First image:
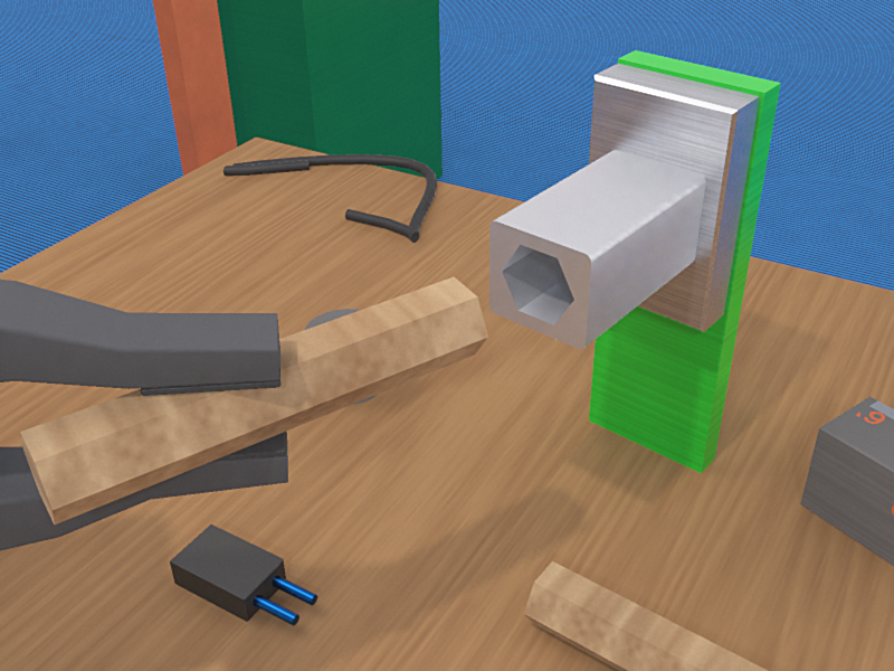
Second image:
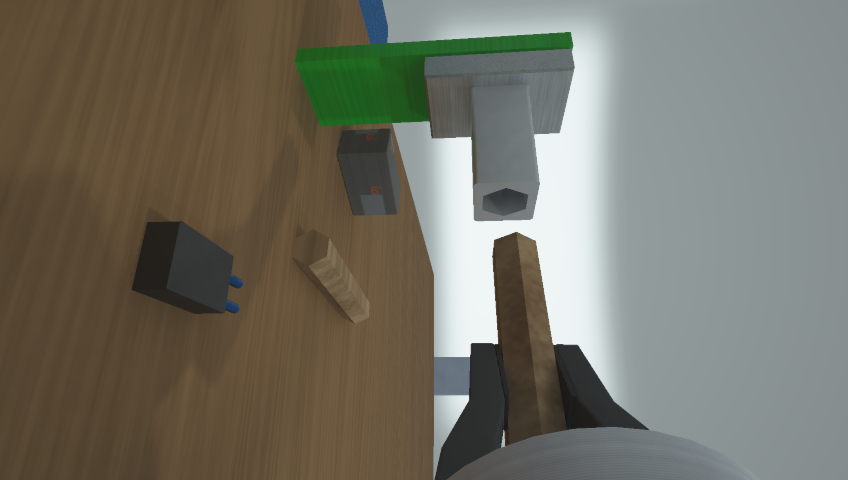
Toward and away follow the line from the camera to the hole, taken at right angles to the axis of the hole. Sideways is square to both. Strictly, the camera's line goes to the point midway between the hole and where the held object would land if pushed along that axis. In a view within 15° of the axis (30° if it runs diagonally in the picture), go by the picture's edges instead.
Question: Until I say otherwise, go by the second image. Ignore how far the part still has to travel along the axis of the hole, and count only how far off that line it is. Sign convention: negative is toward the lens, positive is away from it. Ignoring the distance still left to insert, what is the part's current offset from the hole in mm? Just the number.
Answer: -2.8

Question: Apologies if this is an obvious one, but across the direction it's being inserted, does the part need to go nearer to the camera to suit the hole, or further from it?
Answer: further

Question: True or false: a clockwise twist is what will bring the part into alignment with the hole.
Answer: False

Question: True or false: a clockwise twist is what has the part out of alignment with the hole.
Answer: True

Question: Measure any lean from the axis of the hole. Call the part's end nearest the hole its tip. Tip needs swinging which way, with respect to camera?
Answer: Toward the camera.

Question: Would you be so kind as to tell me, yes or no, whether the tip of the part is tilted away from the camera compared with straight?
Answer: Yes

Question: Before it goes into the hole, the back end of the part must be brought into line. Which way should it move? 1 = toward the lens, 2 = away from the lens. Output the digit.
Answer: 2

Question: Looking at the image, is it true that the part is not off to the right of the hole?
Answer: No
